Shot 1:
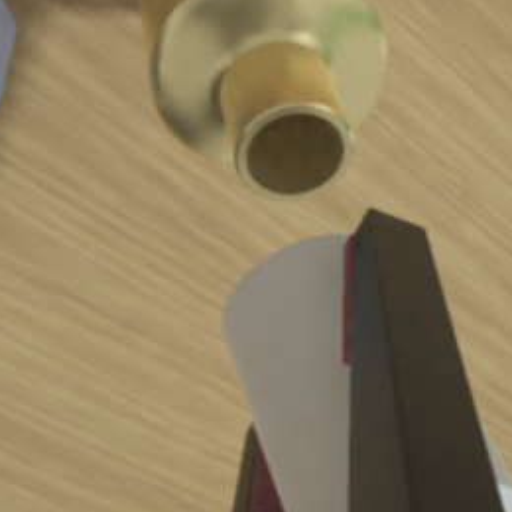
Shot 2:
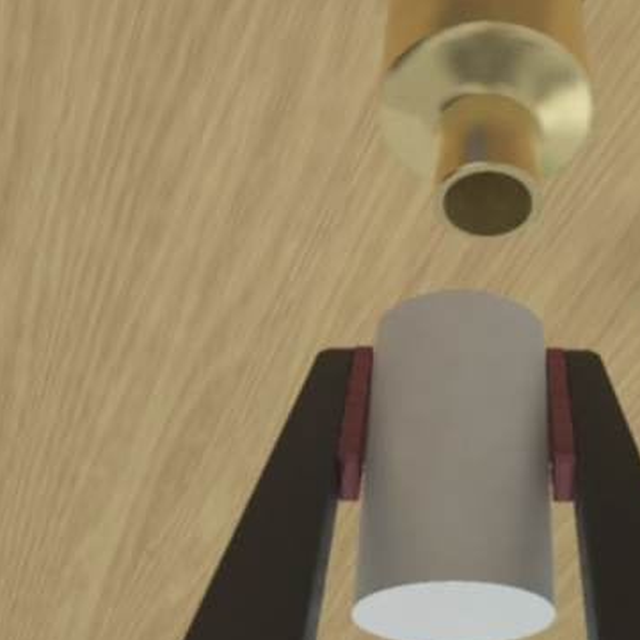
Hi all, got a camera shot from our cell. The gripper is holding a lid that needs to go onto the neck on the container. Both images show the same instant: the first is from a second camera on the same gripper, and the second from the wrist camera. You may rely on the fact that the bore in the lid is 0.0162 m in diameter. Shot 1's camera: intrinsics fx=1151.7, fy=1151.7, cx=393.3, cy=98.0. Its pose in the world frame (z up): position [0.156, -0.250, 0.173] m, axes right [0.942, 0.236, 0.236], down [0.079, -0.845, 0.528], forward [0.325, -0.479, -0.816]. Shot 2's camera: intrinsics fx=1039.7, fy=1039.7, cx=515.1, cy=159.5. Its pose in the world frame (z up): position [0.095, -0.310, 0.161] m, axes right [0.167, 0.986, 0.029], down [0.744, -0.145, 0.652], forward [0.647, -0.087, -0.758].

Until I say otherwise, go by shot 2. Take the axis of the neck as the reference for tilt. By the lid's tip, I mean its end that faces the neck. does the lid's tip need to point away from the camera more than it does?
yes
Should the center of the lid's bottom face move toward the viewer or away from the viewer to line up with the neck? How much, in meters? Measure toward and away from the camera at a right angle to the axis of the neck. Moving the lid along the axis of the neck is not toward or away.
Away, 0.0010 m
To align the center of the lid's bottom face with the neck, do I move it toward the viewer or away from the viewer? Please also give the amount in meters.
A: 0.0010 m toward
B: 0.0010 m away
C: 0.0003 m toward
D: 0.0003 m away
B
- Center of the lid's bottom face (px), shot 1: (311, 303)
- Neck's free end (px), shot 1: (295, 154)
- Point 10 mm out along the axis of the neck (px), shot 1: (310, 203)
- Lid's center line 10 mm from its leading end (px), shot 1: (342, 372)
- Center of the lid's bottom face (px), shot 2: (460, 334)
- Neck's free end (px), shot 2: (487, 204)
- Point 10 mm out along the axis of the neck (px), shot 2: (488, 257)
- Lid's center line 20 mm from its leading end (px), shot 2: (456, 498)
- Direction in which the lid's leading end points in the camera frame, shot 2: [-0.01, -0.76, 0.65]
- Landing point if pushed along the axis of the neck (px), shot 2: (462, 199)
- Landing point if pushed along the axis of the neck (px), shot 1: (277, 175)
